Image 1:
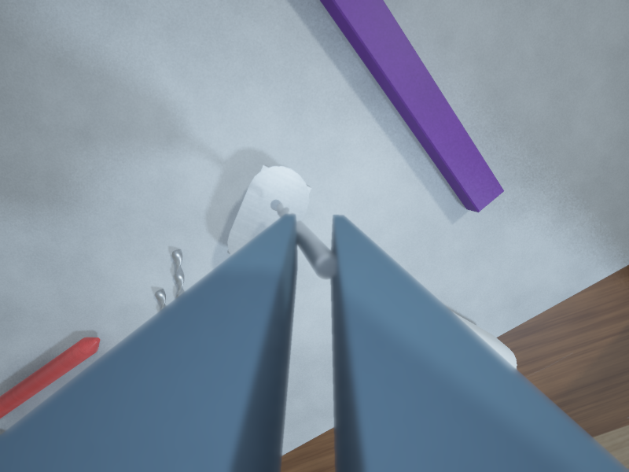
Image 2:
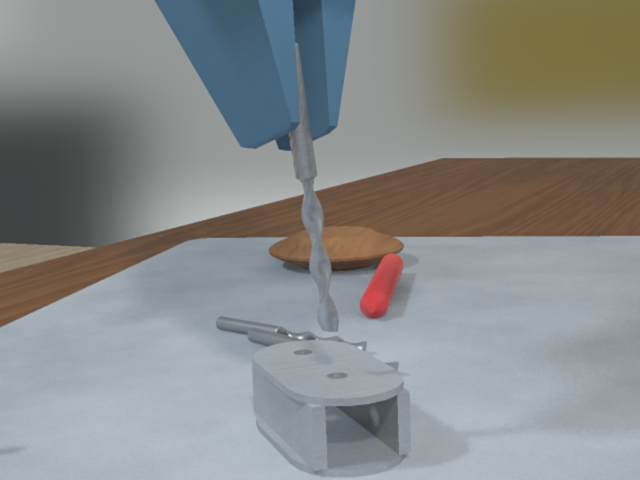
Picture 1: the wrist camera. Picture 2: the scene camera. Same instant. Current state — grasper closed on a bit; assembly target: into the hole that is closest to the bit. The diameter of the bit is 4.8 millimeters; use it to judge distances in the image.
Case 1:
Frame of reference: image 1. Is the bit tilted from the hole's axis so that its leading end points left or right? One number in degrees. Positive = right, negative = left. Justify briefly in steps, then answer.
Leading end at (281, 208)
50 mm back along its center line: (310, 244)
If it were straight, that would be at (276, 246)
The difference has a component of 33.9 px right
At about 4.46 px/mm, that's 33.9 / 4.46 = 7.6 mm
Its rear end leans asin(7.6 / 50) = 9° that way, so its leading end points left
Final answer: -9
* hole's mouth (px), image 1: (276, 205)
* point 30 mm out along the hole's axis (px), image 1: (272, 219)
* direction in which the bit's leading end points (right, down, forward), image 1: [-0.25, -0.26, 0.93]
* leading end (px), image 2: (329, 329)
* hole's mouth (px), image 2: (337, 375)
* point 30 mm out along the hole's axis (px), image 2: (332, 246)
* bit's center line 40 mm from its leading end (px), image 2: (303, 156)
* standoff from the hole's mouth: 11.3 mm
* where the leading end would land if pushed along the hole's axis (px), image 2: (331, 378)
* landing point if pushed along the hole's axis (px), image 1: (281, 204)
